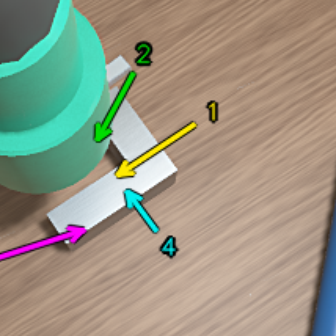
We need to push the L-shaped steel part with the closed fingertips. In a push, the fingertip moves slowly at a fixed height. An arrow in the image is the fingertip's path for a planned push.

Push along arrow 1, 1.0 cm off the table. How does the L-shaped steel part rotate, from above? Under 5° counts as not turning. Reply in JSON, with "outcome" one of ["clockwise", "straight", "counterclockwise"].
{"outcome": "straight"}
